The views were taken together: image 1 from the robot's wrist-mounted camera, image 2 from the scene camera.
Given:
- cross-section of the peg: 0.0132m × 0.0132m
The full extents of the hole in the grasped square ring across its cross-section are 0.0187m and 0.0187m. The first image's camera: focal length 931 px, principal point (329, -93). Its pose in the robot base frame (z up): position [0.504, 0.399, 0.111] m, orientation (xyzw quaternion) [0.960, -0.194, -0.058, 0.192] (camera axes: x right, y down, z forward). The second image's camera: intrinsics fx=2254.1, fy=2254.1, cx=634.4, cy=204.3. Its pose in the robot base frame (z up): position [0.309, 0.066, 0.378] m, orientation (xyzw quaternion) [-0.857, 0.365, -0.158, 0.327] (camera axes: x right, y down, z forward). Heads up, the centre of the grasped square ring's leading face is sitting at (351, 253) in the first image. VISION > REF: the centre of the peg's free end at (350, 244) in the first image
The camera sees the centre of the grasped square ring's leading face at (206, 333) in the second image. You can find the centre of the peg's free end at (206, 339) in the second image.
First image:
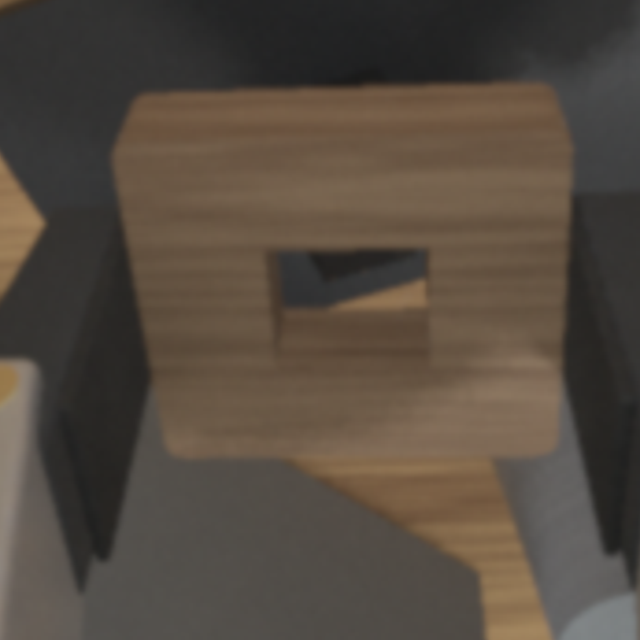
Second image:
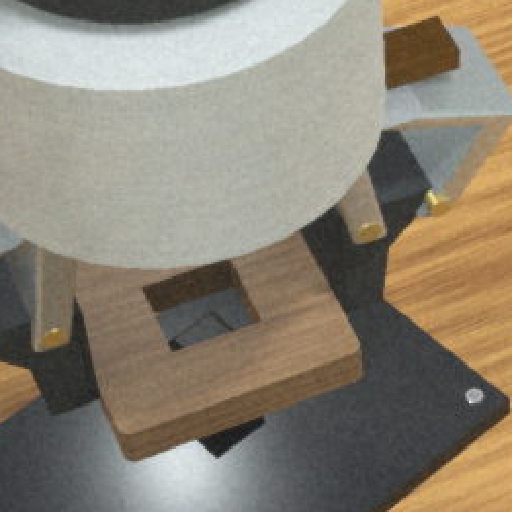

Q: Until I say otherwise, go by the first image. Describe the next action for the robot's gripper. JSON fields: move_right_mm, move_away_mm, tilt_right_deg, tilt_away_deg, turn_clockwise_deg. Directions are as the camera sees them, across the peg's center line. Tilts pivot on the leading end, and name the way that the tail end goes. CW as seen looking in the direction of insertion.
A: {"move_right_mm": -0.1, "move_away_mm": 0.2, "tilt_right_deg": 0, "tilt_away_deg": 0, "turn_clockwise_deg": -20}
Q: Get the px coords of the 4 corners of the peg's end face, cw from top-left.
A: (303, 228), (370, 207), (397, 260), (331, 279)
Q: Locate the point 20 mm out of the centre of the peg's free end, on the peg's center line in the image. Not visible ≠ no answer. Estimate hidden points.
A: (347, 378)
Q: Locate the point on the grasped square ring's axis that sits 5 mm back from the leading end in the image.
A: (350, 283)
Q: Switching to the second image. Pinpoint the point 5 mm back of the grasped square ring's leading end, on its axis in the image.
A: (203, 317)
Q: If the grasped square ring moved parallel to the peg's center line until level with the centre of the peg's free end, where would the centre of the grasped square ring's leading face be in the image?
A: (207, 338)
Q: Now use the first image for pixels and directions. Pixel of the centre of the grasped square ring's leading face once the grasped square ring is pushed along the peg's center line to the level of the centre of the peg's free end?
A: (351, 243)
